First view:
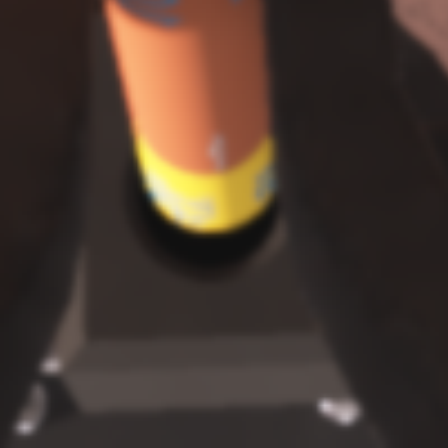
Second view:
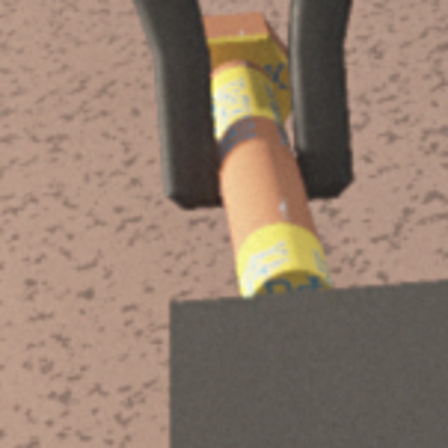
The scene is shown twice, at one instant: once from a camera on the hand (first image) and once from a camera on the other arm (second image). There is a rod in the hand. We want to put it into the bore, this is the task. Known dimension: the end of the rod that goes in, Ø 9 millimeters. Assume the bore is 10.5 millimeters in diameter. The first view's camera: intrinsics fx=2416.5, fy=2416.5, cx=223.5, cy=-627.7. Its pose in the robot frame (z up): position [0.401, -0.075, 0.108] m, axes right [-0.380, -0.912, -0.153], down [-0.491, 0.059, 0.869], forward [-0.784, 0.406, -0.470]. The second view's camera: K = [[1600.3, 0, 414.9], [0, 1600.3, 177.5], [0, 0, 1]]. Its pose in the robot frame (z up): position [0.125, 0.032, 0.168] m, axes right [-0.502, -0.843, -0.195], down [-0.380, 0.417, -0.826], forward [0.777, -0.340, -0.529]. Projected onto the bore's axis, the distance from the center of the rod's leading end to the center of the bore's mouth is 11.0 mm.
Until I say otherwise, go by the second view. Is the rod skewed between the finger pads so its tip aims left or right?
right
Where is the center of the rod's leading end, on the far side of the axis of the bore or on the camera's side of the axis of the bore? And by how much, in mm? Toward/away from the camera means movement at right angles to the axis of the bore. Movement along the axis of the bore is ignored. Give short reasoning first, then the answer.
Tip at (292, 310), bore at (299, 381)
Gap along the axis ≈ 11.0 mm
Pushed straight in, it lands at (300, 383)
Its miss has a component of 1.5 px away from the camera
Scale that way ≈ 8.42 px/mm
Offset = 1.5 / 8.42 = 0.2 mm
Answer: 0.2 mm to the far side
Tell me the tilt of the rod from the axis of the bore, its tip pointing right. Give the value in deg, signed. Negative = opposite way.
+3
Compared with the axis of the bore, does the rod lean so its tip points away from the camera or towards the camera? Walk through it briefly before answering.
Tip at (292, 310)
50 mm back along its center line: (248, 129)
If it were straight, that would be at (266, 65)
The difference has a component of 58.1 px away from the camera
At about 6.98 px/mm, that's 58.1 / 6.98 = 8.3 mm
Its tail end leans asin(8.3 / 50) = 10° that way, so its tip points towards the camera
Answer: towards
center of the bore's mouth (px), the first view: (210, 188)
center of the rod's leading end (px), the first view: (212, 161)
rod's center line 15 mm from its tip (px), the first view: (200, 81)
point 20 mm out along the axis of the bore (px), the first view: (212, 141)
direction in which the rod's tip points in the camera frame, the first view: [0.05, 0.59, 0.80]
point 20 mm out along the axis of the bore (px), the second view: (286, 255)
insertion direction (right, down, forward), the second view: [0.13, 0.54, -0.83]
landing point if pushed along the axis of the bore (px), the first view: (211, 186)
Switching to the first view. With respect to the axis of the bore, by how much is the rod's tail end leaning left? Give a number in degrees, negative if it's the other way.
+3
